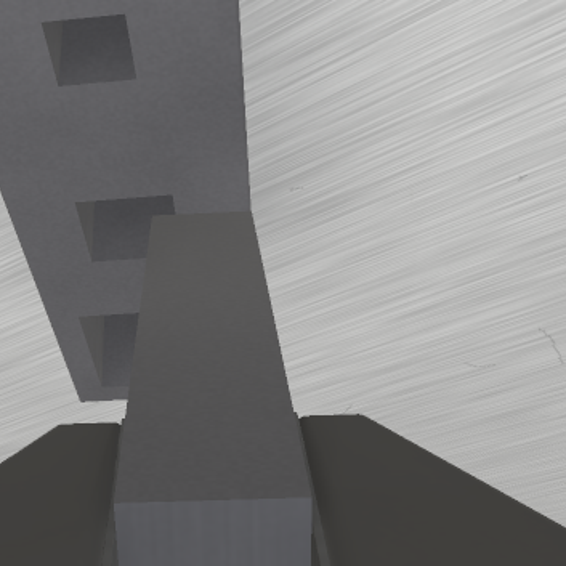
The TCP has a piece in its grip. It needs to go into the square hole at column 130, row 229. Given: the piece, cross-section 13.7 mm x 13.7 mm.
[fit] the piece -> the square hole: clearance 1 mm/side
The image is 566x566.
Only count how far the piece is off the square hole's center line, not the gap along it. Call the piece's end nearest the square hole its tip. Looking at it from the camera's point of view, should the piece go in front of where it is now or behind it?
behind

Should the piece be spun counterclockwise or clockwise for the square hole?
Counterclockwise

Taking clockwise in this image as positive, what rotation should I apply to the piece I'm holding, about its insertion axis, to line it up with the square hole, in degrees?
-3°

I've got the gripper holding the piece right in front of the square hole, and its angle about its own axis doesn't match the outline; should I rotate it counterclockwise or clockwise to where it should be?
Rotate it 3° counterclockwise.

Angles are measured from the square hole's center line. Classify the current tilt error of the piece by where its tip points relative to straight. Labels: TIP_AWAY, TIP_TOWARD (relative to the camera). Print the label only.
TIP_AWAY

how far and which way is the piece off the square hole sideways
11 mm right

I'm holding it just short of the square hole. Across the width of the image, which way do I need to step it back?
To the left.

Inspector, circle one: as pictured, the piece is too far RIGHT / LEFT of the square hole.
Right
